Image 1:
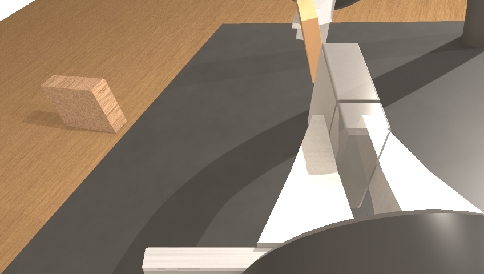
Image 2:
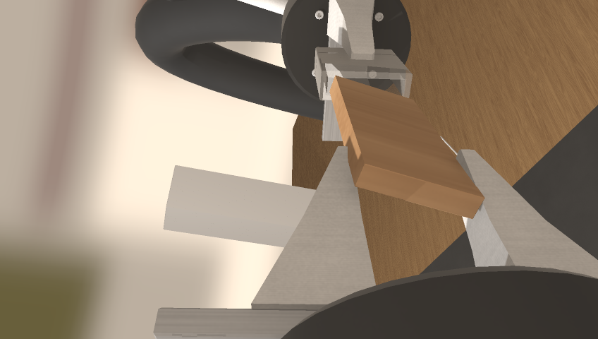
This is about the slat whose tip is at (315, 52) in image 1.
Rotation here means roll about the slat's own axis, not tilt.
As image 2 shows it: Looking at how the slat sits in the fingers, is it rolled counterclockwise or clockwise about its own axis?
clockwise
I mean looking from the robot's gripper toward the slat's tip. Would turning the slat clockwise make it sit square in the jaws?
no
